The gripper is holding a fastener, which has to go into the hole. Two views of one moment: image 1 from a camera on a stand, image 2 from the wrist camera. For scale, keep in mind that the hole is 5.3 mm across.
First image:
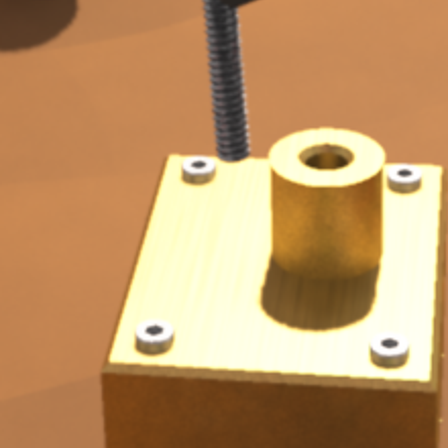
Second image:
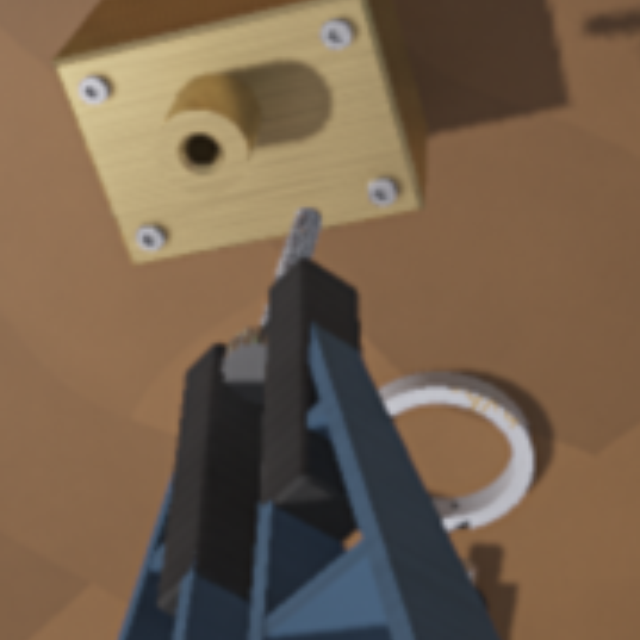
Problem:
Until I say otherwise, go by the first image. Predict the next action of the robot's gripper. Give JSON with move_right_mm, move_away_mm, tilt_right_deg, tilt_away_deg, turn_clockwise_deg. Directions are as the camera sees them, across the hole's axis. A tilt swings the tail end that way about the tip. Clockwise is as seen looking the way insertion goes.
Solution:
{"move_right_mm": 10.9, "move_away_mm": 13.3, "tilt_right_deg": 3, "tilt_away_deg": -5, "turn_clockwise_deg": 0}
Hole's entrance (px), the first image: [326, 157]
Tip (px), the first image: [233, 157]
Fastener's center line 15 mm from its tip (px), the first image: [223, 34]
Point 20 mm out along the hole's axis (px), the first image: [325, 7]
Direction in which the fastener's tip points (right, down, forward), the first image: [0.10, 0.93, 0.35]
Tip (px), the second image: [308, 217]
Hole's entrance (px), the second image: [201, 153]
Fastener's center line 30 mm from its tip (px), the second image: [265, 365]
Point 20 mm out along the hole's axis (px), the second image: [171, 224]
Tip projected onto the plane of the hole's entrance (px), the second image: [314, 190]
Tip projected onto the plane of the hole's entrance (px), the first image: [235, 214]
